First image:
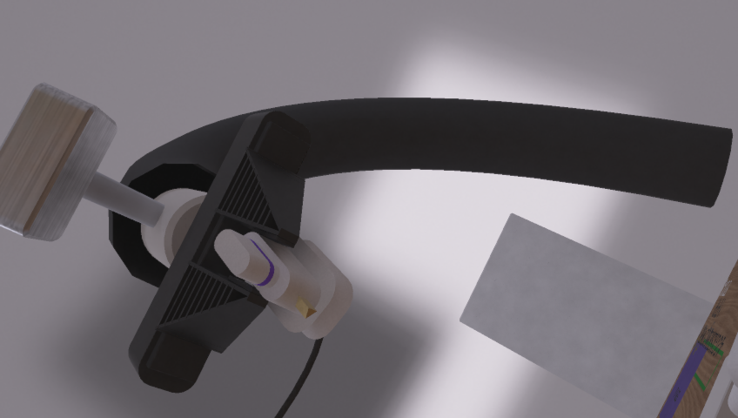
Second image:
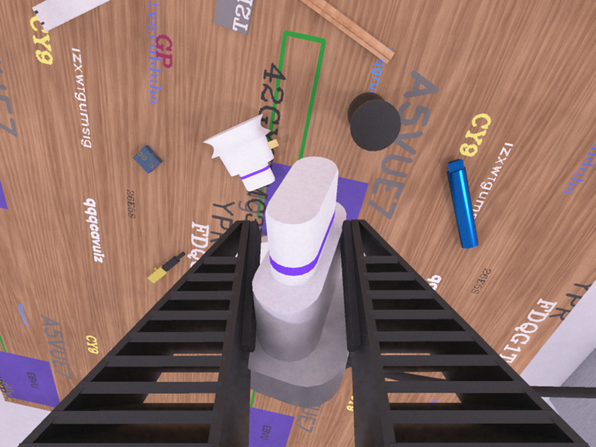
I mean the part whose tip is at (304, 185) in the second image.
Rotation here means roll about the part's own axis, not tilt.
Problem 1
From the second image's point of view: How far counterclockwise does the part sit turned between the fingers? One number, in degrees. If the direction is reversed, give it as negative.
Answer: -19
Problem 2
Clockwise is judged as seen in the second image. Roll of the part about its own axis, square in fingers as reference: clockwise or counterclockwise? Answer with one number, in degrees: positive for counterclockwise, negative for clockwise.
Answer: -19
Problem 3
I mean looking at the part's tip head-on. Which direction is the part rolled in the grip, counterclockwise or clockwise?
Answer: clockwise
